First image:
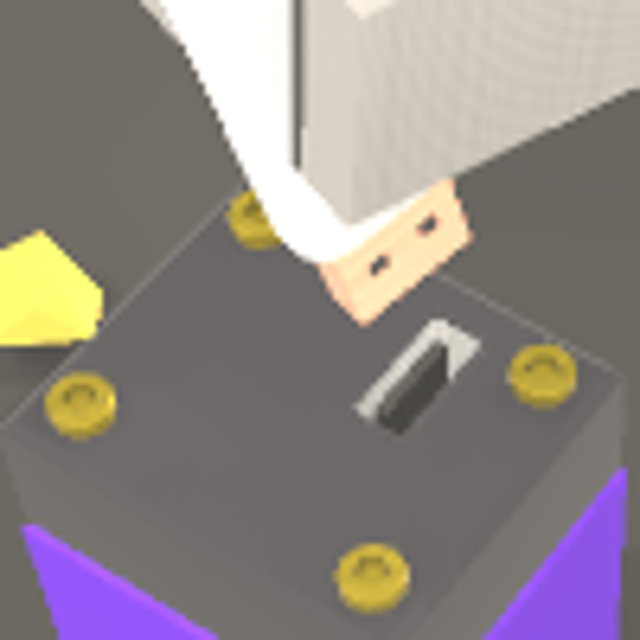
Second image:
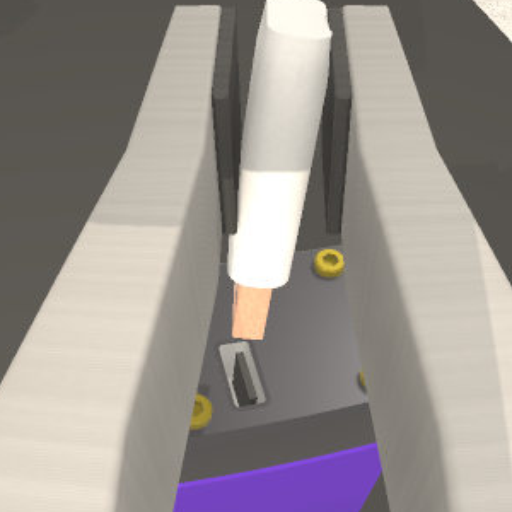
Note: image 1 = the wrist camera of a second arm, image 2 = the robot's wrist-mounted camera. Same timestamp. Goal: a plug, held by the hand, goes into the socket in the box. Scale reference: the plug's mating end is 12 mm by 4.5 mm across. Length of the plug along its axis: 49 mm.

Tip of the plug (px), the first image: (402, 267)
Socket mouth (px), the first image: (418, 376)
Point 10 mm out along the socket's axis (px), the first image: (413, 308)
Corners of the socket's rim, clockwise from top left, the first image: (435, 317), (481, 343), (400, 437), (353, 409)
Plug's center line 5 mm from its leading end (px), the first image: (388, 234)
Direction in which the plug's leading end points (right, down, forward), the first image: [0.12, 0.42, 0.90]
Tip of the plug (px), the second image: (247, 312)
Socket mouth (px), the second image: (241, 373)
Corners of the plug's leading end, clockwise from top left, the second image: (233, 285), (262, 288), (262, 341), (231, 338)
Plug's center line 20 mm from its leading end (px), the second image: (265, 209)
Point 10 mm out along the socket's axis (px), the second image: (245, 342)
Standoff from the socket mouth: 17 mm
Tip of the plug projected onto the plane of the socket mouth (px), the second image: (240, 368)
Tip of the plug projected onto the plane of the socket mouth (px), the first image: (411, 383)
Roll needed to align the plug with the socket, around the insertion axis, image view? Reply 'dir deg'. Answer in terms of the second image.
ccw 16
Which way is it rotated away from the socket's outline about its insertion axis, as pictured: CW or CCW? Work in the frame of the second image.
CW
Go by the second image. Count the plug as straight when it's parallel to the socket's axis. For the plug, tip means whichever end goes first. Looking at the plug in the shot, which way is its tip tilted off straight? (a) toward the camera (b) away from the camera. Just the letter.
a
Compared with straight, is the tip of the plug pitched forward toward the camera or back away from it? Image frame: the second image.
The tip is pitched forward toward the camera.
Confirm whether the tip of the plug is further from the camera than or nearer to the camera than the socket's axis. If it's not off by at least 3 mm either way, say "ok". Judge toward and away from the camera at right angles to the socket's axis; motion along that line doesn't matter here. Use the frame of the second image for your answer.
ok
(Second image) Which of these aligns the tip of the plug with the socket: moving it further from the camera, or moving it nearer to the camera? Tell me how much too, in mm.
1 mm nearer
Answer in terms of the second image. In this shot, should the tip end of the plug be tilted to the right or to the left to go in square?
It should be tilted to the right.
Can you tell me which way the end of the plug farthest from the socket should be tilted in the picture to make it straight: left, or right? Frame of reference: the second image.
Left
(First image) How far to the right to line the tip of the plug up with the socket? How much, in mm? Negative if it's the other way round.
+1
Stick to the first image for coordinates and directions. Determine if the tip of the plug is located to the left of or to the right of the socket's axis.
Left
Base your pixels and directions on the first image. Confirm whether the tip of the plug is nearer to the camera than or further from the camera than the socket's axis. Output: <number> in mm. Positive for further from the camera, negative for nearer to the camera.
-1
